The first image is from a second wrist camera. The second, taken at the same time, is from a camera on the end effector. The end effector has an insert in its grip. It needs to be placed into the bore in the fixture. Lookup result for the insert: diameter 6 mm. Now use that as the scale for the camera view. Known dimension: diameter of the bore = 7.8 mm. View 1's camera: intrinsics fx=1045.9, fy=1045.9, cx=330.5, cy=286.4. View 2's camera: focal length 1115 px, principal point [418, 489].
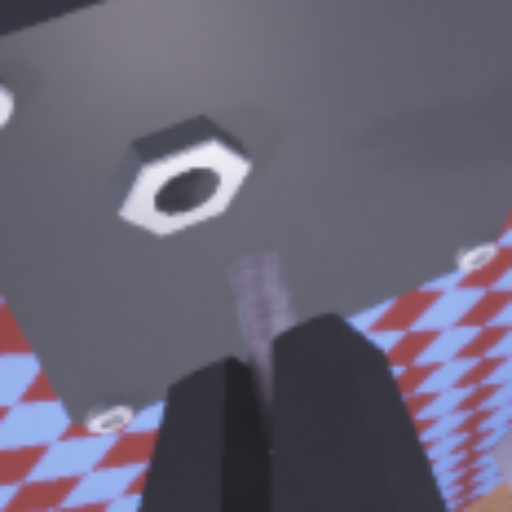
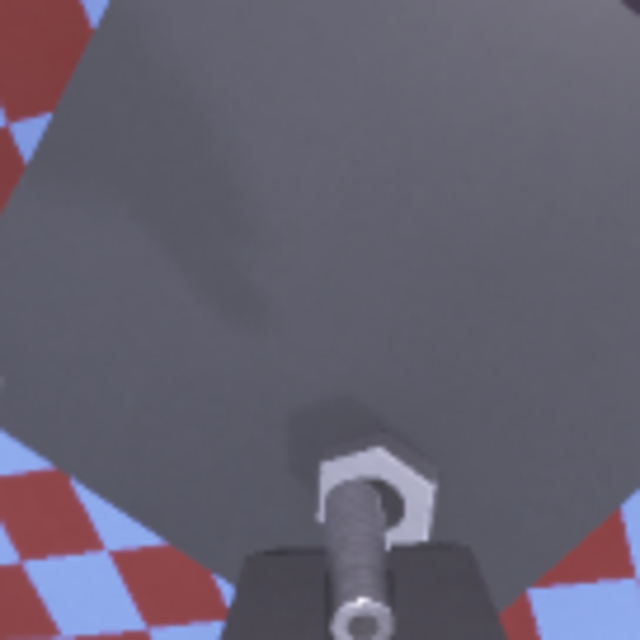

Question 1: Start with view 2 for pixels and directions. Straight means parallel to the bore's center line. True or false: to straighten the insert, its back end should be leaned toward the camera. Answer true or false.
false
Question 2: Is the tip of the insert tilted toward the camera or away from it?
away
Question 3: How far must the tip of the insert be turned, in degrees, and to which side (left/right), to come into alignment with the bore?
15 degrees, right
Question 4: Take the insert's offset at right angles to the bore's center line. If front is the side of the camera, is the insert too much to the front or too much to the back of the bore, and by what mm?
Too much to the front, 6 mm.
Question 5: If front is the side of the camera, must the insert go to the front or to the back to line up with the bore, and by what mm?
To the back, 6 mm.
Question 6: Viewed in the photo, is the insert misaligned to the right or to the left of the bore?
Left
